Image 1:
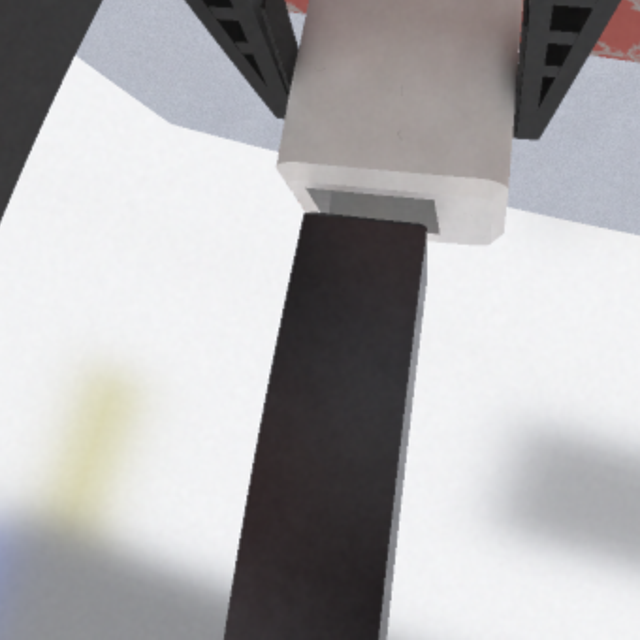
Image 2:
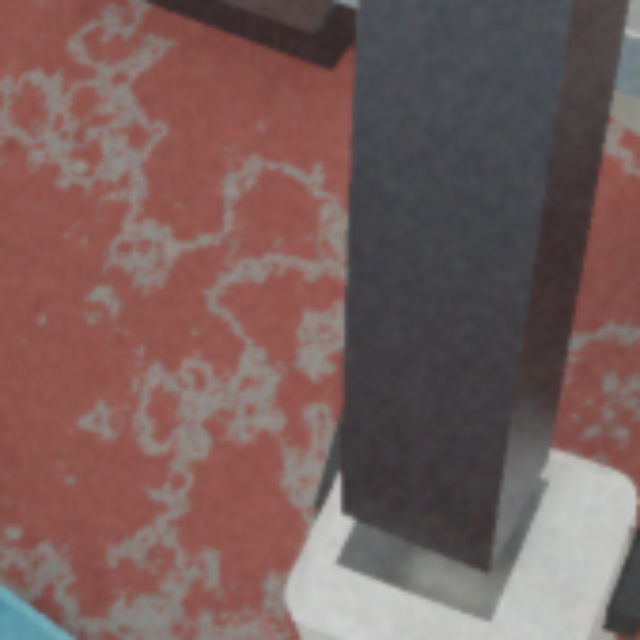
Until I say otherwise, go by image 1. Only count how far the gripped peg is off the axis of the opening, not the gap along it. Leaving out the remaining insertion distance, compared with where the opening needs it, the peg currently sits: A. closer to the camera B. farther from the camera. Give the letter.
A
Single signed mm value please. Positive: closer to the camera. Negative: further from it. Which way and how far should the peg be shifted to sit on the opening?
-1.9
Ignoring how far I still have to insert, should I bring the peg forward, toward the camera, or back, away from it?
I should bring it back.
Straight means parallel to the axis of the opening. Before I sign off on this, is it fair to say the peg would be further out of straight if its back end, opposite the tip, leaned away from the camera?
No
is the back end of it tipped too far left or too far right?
left
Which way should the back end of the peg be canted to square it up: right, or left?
It should be canted right.
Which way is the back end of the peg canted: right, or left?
It's canted left.
